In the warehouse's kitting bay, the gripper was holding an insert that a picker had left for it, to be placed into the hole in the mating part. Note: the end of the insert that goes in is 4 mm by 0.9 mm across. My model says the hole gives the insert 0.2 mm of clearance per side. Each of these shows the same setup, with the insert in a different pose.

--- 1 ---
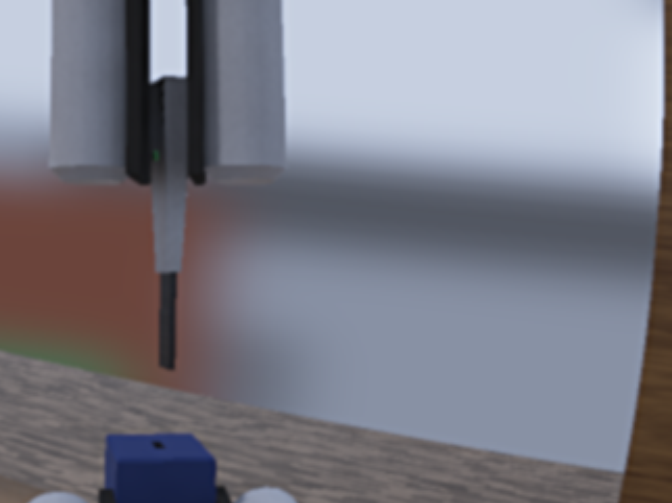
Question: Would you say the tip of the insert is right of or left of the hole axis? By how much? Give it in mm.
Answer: right, 0.8 mm

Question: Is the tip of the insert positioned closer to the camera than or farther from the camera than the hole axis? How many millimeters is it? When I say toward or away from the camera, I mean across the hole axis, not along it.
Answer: closer, 3.5 mm
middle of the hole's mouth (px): x=158, y=444
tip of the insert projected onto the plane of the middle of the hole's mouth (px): x=164, y=451

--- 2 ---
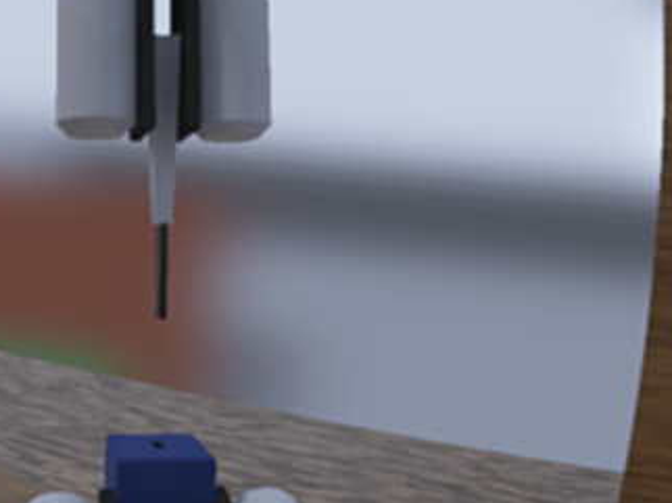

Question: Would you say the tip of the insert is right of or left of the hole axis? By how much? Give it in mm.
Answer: 0.0 mm

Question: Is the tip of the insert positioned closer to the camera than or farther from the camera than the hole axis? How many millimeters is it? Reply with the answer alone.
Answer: 0.0 mm
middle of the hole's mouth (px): x=158, y=444
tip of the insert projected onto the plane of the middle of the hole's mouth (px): x=158, y=444

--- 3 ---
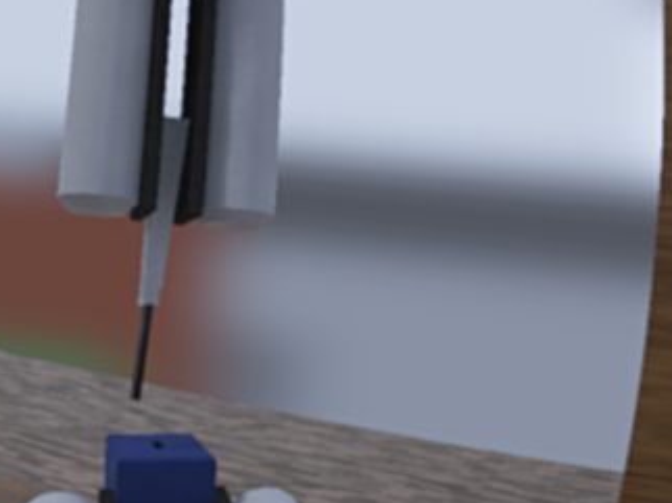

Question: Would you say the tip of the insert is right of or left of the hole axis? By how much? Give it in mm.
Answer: left, 3.0 mm

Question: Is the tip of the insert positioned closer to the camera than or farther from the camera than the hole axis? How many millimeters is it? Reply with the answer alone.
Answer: closer, 2.5 mm
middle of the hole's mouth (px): x=158, y=444
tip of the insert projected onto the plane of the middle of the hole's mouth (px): x=133, y=448
